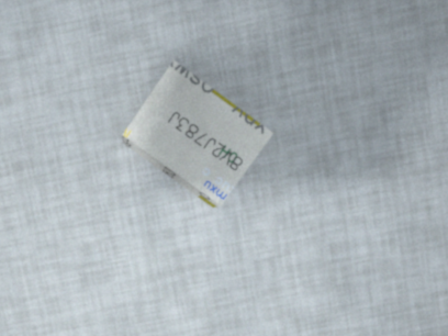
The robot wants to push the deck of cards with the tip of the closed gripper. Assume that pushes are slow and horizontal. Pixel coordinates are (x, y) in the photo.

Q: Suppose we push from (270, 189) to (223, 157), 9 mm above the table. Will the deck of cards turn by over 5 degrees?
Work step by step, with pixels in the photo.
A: In the photo, it goes mostly left.
The center of mass is at (194, 138).
The push's line passes through the center of mass.
Pushing left, through the center of mass, slides it with almost no turn.
Answer: No.
